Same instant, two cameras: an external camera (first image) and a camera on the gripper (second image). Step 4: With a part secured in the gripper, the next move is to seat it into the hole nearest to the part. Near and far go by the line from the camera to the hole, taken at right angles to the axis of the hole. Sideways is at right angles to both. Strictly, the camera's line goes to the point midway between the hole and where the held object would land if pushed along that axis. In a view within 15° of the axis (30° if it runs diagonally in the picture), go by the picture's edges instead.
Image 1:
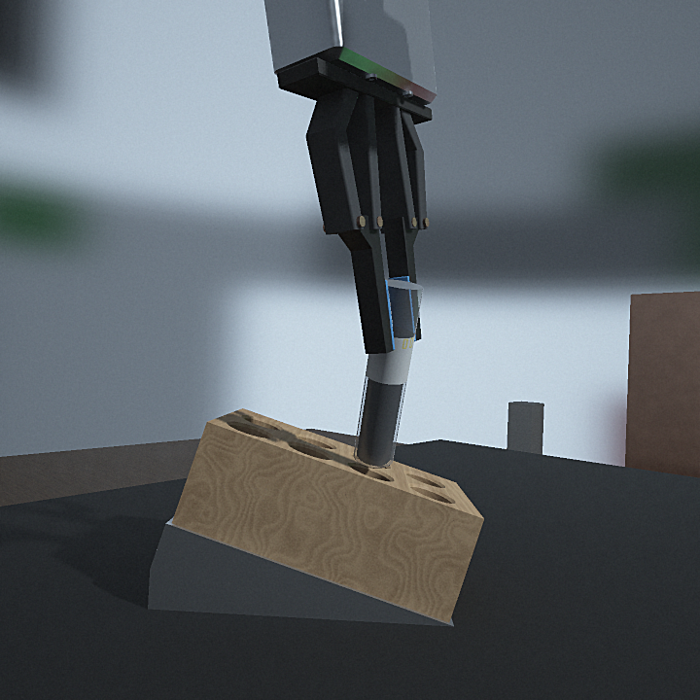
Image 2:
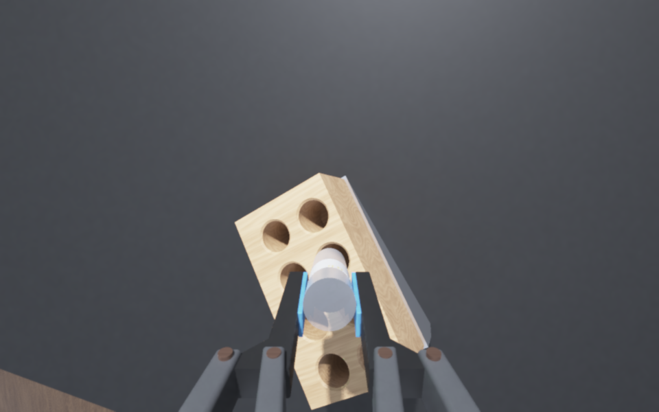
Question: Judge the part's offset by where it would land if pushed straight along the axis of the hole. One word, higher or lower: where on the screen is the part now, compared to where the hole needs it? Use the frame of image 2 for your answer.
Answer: lower

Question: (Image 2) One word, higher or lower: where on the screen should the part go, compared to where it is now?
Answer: higher

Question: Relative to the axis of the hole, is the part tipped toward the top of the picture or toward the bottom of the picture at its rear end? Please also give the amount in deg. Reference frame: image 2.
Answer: 9 deg down

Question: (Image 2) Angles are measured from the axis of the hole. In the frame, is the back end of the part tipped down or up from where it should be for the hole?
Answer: down

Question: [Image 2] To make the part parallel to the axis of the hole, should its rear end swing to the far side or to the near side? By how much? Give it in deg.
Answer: 20 deg to the far side

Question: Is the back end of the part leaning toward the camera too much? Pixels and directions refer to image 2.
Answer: Yes
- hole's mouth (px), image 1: (370, 471)
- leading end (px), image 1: (372, 459)
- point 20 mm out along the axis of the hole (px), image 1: (383, 435)
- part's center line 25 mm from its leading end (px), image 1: (379, 415)
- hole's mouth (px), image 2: (332, 260)
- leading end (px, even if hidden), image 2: (329, 263)
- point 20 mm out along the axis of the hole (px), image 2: (321, 265)
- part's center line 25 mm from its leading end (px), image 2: (329, 271)
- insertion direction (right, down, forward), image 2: [0.37, 0.01, 0.93]
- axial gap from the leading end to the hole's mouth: 6.6 mm
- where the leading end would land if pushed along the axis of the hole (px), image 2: (333, 262)
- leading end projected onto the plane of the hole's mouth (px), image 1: (368, 471)
